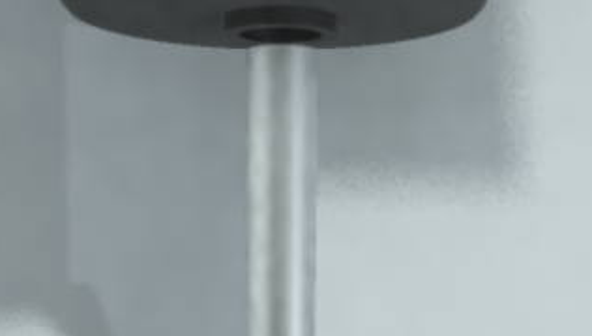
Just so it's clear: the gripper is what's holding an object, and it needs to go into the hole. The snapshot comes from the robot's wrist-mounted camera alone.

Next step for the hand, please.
It's lined up and straight, so push it straight in.
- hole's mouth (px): [280, 35]
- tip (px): [281, 51]
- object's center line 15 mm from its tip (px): [280, 195]
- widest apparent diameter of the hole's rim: 84 px
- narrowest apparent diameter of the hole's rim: 16 px
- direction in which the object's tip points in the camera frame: [0.01, -0.99, -0.12]
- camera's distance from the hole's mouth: 11.0 cm
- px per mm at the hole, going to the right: 9.6
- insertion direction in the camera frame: [0.01, -0.99, -0.12]
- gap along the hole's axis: 1.6 mm
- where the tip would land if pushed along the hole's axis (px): [282, 36]
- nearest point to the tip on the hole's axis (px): [280, 50]
